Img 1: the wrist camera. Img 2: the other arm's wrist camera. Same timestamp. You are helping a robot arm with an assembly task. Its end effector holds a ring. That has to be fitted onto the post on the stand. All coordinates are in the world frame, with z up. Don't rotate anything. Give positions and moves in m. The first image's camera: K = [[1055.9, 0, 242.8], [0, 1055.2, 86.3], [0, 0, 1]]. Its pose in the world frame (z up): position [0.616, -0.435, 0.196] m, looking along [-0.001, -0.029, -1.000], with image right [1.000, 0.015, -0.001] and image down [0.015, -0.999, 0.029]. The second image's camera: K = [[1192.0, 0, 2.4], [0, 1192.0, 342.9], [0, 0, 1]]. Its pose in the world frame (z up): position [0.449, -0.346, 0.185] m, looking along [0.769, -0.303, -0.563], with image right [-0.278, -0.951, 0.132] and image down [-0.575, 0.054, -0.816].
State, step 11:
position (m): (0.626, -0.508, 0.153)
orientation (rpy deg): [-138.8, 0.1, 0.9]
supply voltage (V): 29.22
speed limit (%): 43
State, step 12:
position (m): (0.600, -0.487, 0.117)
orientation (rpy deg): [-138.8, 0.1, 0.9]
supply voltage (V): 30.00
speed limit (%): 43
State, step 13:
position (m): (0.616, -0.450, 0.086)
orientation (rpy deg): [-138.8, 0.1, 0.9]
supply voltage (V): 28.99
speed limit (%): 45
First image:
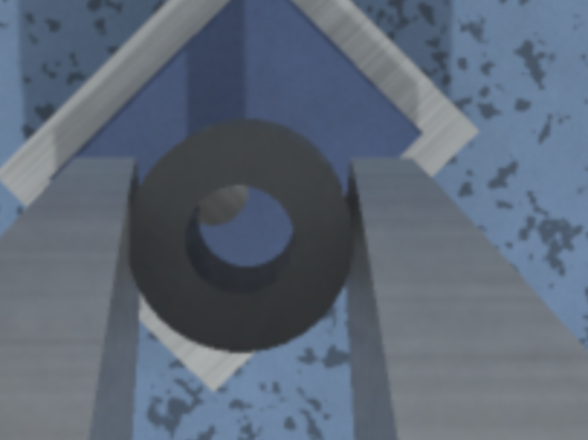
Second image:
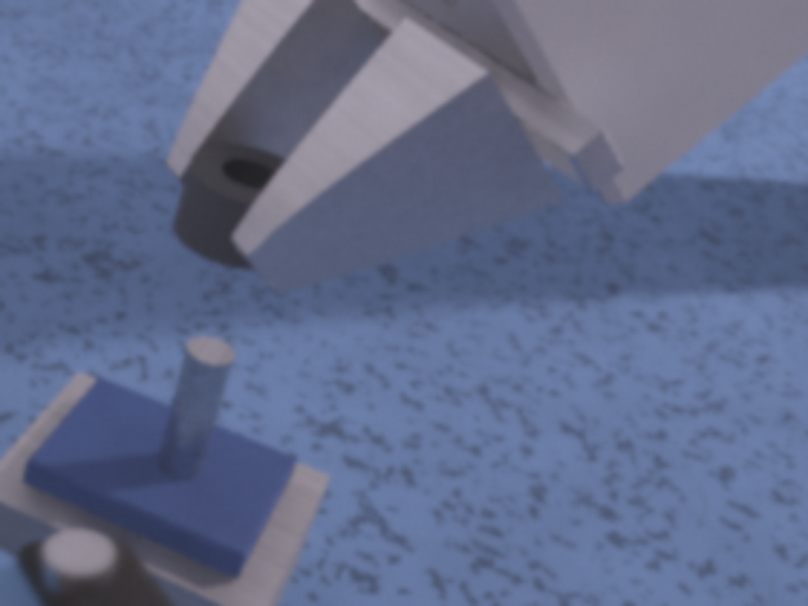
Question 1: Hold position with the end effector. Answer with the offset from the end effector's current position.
(0.000, 0.000, 0.000)
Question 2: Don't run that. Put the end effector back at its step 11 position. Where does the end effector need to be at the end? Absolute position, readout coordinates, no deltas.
(0.626, -0.508, 0.153)
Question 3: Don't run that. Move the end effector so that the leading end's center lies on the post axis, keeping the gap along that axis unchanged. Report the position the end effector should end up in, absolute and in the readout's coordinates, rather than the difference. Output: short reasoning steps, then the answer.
Now at (0.616, -0.450, 0.086)
Move by (-0.004, 0.000, 0.000)
x: 0.616 - 0.004 = 0.612
y: -0.450 + 0.000 = -0.450
z: 0.086 + 0.000 = 0.086
So: (0.612, -0.450, 0.086)
